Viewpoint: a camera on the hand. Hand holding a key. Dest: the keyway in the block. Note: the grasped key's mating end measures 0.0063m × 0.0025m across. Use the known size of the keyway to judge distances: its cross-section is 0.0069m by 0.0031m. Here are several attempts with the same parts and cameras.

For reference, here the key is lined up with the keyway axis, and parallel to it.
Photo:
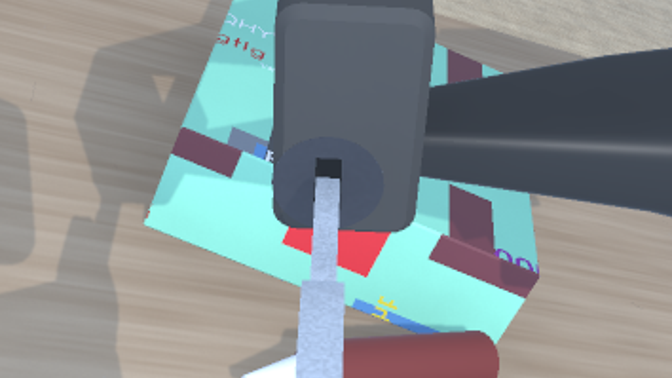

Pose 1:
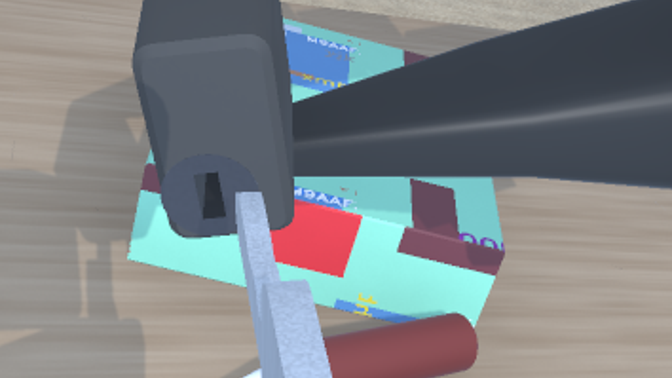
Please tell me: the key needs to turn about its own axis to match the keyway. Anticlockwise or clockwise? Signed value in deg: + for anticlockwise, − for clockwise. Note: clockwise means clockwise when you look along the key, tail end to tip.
+8
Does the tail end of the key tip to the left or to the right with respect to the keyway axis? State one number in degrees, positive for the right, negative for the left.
+7
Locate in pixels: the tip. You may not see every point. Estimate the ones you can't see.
(246, 199)
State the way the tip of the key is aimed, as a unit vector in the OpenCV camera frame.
[-0.16, -0.64, 0.76]

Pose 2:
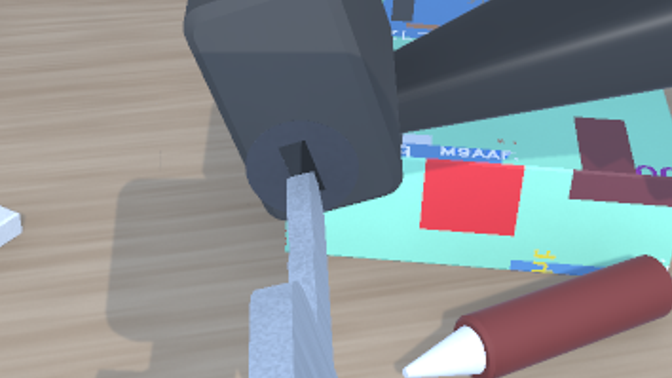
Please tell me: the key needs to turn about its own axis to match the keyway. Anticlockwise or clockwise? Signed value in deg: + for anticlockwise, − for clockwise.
+4
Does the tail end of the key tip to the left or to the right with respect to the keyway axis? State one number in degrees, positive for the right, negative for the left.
+3
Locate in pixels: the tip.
(304, 180)
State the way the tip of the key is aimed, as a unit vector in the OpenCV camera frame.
[-0.04, -0.68, 0.73]

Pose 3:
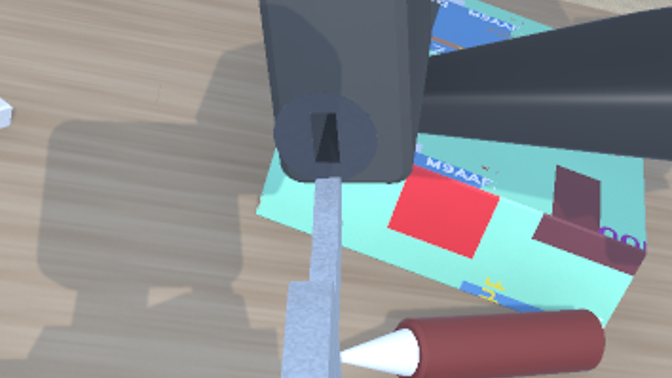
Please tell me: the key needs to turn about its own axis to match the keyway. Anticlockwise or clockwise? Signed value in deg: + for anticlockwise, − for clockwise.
+1
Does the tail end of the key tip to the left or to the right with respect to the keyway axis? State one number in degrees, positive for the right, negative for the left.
+6
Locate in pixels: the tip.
(329, 185)
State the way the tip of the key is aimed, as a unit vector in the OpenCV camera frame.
[0.03, -0.67, 0.74]

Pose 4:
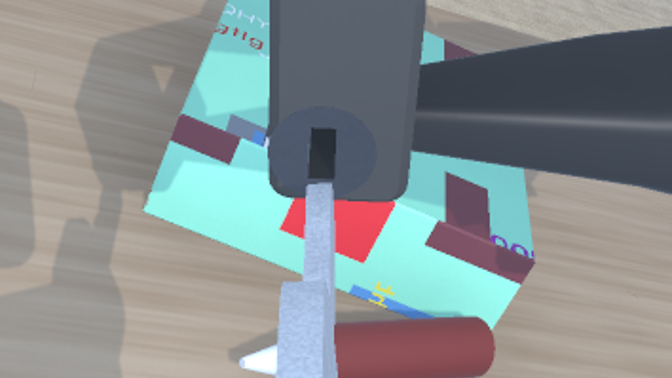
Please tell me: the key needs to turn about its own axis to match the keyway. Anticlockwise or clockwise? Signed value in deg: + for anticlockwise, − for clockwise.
-7
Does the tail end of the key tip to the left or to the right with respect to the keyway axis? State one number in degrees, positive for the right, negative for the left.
+1
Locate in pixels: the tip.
(321, 190)
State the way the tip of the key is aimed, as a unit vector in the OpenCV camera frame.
[0.01, -0.66, 0.75]

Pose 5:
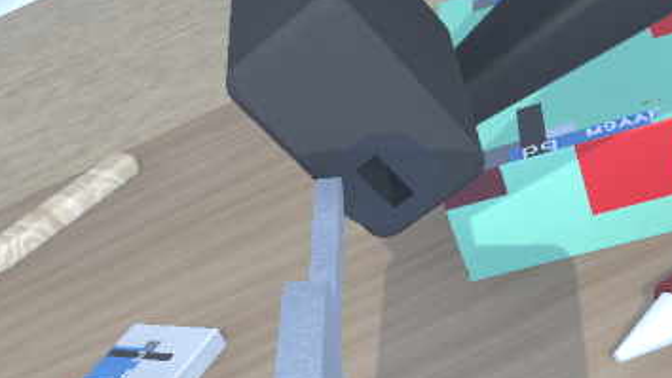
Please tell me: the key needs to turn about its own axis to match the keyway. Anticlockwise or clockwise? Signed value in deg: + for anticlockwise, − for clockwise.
+35
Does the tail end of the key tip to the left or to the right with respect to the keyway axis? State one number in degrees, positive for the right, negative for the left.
-4
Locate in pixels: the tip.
(330, 185)
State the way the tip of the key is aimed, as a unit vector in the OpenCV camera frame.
[0.03, -0.67, 0.74]

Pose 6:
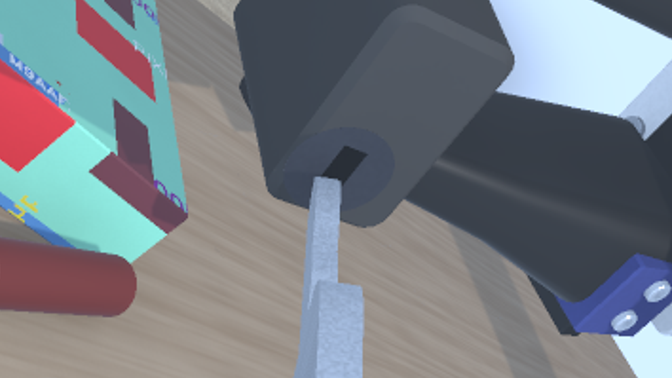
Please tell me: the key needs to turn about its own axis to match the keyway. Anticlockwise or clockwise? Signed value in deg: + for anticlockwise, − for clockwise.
-22
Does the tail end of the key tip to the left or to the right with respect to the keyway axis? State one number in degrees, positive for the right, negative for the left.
-10
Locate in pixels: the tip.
(324, 184)
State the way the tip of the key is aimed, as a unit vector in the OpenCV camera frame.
[0.03, -0.67, 0.74]

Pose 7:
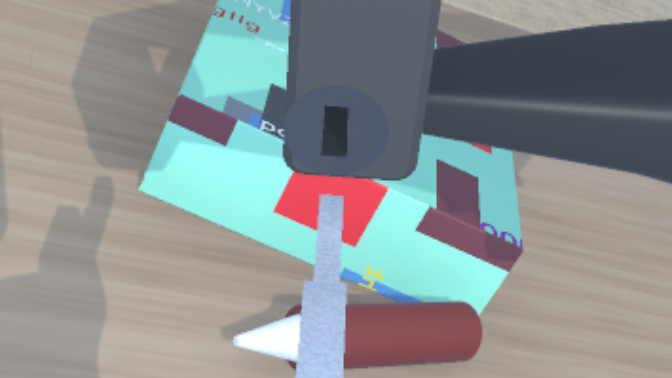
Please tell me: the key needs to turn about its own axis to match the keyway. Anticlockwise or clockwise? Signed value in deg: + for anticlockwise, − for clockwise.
-2
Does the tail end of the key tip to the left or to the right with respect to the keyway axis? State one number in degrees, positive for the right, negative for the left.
-1
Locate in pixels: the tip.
(331, 202)
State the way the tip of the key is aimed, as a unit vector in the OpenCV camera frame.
[0.04, -0.63, 0.78]
